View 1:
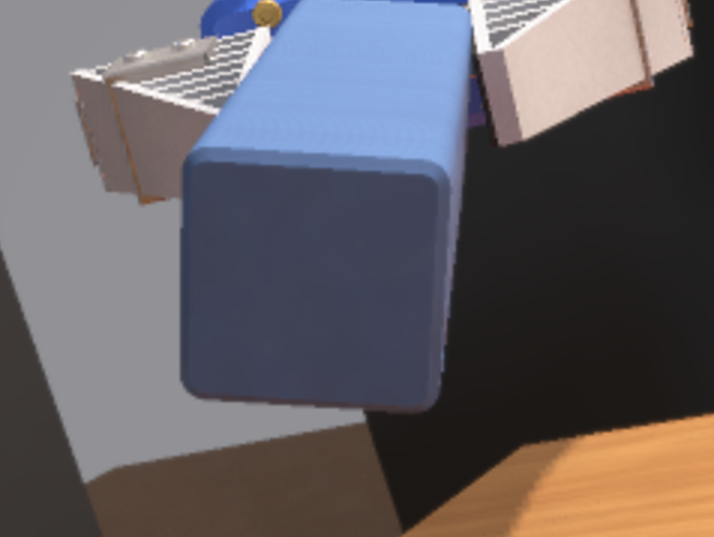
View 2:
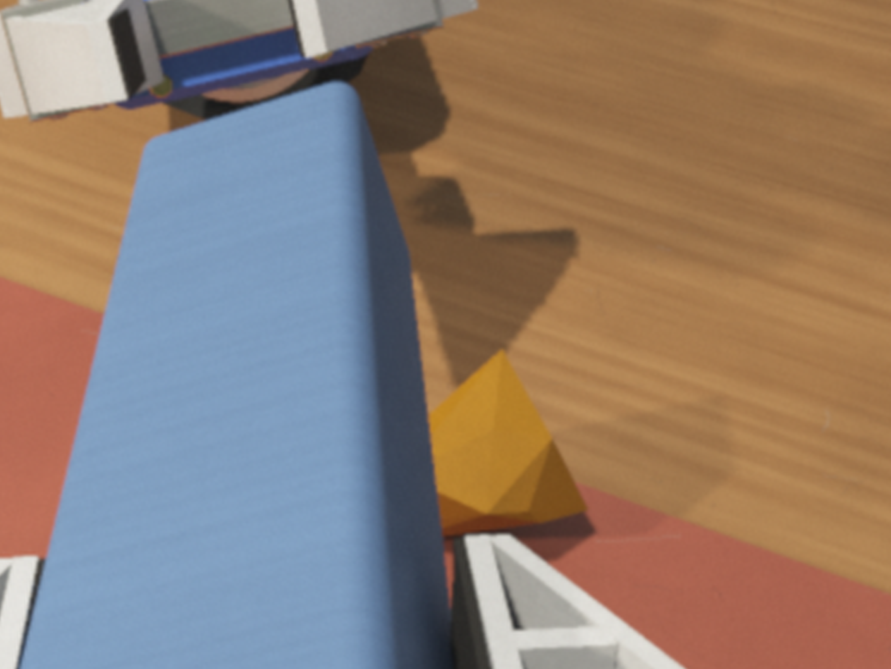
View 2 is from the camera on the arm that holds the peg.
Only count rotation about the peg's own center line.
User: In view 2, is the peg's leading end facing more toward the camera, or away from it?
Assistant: Away

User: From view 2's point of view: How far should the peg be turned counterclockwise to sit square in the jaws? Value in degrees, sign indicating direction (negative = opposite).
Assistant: -16
